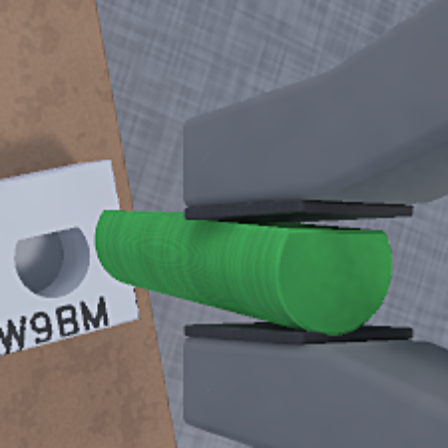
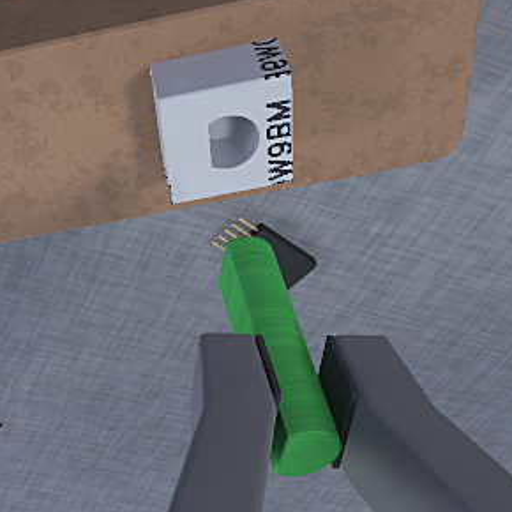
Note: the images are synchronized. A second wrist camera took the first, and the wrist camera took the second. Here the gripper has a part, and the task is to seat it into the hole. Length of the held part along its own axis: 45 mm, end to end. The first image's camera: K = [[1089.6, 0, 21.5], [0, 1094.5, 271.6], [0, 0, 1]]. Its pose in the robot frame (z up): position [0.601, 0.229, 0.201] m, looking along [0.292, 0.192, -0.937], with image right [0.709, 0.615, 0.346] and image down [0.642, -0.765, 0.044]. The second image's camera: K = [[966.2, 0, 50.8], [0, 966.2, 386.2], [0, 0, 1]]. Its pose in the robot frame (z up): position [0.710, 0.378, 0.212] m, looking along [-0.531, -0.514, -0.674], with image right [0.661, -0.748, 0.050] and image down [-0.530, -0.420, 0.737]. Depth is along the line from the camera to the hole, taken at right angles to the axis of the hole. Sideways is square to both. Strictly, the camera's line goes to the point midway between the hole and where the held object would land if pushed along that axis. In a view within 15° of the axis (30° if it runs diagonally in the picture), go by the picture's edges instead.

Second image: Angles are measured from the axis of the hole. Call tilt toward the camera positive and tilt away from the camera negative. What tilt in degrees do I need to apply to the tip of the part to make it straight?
-3.7°

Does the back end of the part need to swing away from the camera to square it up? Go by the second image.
No

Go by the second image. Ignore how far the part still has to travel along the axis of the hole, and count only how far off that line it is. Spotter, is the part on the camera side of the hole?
No

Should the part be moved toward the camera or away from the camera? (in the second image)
toward the camera

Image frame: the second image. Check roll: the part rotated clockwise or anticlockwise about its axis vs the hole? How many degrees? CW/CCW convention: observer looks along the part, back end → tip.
clockwise, 12.9°

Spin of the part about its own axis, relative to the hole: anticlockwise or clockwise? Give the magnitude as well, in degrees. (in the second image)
clockwise, 12.9°

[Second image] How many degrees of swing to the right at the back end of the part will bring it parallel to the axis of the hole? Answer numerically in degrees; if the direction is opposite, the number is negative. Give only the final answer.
-1.4

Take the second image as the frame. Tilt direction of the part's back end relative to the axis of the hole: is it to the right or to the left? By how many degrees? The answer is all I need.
right, 1.4°
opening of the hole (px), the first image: (52, 257)
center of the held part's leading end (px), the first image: (138, 238)
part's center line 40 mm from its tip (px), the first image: (306, 264)
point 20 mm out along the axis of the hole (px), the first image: (104, 261)
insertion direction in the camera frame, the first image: [-0.35, -0.04, 0.94]
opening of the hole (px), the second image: (228, 142)
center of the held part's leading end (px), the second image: (240, 260)
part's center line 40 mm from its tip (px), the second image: (294, 430)
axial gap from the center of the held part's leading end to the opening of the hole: 35.2 mm
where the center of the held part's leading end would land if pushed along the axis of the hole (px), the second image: (210, 152)
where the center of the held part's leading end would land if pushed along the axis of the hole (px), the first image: (39, 234)
